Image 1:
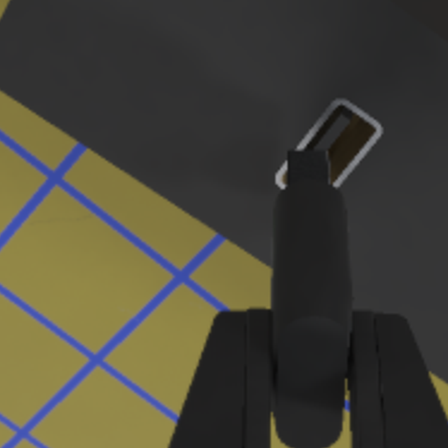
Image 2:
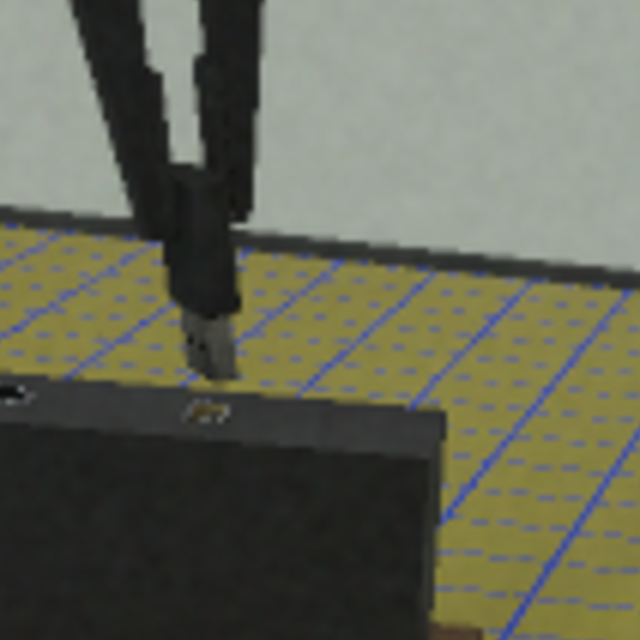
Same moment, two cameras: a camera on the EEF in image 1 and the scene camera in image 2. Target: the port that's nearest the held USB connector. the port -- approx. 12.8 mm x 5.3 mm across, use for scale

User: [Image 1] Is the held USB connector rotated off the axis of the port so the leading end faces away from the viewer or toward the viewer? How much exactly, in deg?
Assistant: 4 degrees away
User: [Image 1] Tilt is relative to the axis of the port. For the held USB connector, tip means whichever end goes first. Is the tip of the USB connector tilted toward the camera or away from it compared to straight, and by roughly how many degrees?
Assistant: Away from the camera, 4°
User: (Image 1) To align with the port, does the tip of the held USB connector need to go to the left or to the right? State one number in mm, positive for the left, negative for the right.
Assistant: -1
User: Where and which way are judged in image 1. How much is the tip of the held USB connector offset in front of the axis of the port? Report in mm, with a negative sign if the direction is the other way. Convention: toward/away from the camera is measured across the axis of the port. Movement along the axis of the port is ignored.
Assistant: -2
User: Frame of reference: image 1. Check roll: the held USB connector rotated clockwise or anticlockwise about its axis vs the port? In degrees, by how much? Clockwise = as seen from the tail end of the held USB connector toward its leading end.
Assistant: 31 degrees anticlockwise
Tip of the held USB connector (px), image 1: x=305, y=196
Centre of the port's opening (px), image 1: x=327, y=155
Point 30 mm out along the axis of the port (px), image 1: x=276, y=308
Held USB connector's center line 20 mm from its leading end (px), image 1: x=308, y=298
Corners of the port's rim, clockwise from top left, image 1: x=340, y=102, x=378, y=128, x=315, y=205, x=278, y=180
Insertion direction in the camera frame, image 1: [0.21, -0.67, 0.71]
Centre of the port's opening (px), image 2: x=207, y=412
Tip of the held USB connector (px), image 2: x=212, y=373
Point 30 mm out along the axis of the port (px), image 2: x=218, y=235
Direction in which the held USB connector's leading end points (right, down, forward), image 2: [0.09, 0.97, 0.24]
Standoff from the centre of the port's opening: 6 mm
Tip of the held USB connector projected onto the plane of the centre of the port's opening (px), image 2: x=210, y=409
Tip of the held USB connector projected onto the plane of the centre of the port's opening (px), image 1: x=315, y=168
